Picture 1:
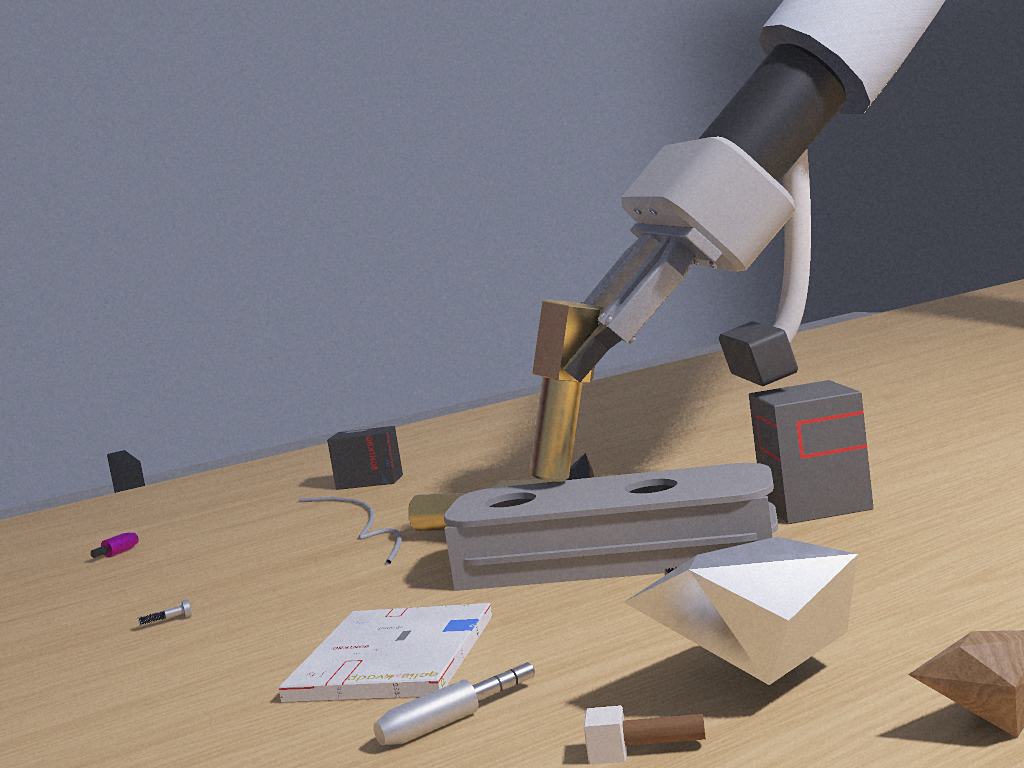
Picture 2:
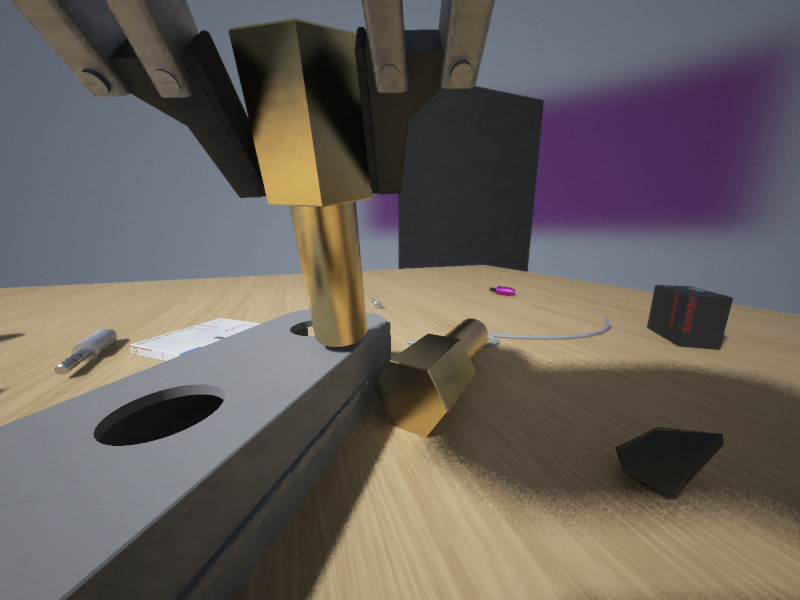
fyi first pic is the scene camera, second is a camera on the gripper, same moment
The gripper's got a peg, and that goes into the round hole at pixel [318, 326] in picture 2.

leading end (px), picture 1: (548, 477)
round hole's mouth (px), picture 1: (510, 499)
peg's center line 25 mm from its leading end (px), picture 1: (555, 432)
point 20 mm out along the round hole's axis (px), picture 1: (505, 462)
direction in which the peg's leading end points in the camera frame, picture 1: [-0.13, 0.98, 0.13]
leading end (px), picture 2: (341, 334)
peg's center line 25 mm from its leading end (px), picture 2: (334, 280)
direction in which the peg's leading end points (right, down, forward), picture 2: [0.02, 0.87, 0.48]
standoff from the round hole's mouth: 4.3 mm
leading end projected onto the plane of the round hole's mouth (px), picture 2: (342, 344)
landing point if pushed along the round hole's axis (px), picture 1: (549, 485)

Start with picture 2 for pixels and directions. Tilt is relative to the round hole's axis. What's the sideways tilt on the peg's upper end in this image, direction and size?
Left, 5°

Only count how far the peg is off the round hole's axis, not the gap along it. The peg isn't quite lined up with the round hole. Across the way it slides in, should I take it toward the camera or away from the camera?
away

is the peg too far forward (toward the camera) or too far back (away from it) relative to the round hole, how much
too far forward, 26.8 mm

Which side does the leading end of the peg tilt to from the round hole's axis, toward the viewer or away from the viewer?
away

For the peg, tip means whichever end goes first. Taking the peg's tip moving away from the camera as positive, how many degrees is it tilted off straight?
15°

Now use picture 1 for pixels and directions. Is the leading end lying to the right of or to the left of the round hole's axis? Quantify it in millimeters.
21.8 mm right
